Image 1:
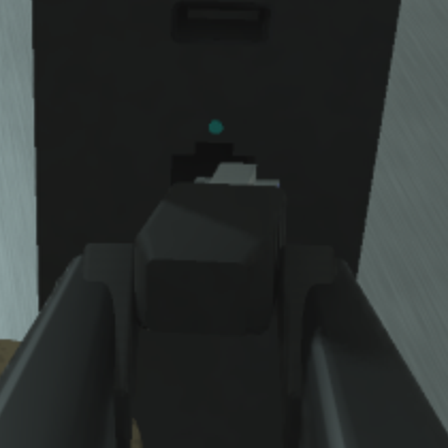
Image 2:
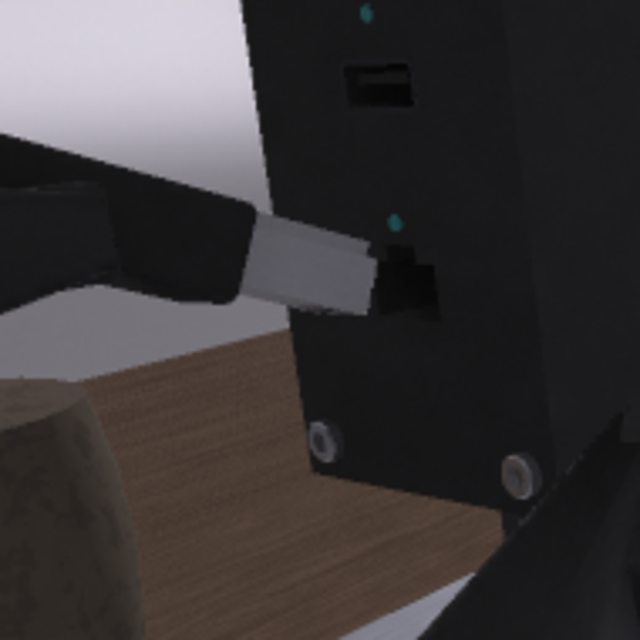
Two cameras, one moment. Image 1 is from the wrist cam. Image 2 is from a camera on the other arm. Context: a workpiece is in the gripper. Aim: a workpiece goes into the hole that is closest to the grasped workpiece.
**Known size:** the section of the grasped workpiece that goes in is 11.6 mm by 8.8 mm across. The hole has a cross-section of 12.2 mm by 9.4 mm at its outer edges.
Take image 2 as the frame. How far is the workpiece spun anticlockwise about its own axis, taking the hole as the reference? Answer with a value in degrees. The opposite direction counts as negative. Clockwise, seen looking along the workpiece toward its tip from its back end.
3
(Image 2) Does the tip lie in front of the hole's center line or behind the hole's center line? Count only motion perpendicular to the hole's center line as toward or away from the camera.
In front
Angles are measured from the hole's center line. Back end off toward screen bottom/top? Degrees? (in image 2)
Toward screen top, 25°
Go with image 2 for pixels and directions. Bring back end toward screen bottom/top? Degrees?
Toward screen bottom, 25°
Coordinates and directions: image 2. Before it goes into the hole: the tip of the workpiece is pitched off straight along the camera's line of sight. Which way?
Toward the lens
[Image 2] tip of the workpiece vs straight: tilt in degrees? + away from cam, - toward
-7°
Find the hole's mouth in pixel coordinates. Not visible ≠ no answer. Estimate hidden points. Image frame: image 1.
(212, 175)
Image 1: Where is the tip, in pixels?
(237, 201)
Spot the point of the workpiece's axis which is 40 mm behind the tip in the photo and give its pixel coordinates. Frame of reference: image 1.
(205, 276)
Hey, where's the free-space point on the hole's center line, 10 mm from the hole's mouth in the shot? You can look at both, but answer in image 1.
(215, 215)
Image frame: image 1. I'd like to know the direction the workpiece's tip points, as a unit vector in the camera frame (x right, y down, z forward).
[0.12, -0.23, 0.97]
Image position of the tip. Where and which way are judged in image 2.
(350, 287)
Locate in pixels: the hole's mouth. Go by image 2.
(406, 291)
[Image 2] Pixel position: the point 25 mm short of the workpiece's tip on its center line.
(126, 231)
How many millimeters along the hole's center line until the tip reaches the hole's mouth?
10 mm
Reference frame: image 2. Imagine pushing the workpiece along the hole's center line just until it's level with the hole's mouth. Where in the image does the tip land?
(419, 274)
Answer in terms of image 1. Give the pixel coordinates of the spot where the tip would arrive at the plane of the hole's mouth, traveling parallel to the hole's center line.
(233, 162)
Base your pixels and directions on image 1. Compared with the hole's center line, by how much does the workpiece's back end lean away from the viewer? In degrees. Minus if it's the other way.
-25
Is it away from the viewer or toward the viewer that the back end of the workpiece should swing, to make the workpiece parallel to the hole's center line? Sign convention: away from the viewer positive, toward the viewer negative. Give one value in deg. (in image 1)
25
